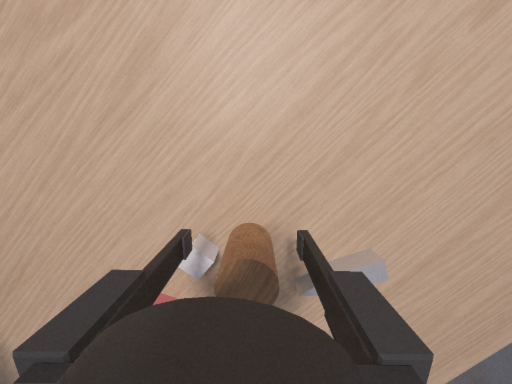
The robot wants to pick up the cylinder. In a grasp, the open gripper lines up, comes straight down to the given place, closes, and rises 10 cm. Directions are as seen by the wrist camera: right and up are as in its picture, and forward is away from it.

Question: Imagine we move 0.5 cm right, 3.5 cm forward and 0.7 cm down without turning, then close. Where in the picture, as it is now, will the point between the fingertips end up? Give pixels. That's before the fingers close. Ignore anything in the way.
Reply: [251, 237]

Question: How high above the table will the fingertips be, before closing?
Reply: 3.2 cm

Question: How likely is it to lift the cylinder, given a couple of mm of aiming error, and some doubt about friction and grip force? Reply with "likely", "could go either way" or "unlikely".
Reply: could go either way

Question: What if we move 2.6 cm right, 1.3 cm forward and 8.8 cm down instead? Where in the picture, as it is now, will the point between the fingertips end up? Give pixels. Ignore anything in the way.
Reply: [273, 329]

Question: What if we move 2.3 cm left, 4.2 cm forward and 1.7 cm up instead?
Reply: [225, 214]

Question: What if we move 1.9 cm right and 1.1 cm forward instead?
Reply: [265, 236]

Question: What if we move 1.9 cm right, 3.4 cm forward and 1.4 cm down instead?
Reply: [264, 244]

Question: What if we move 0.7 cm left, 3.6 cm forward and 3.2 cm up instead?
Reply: [240, 201]

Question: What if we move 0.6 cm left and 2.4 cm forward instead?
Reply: [239, 233]

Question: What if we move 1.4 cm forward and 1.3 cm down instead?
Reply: [245, 249]
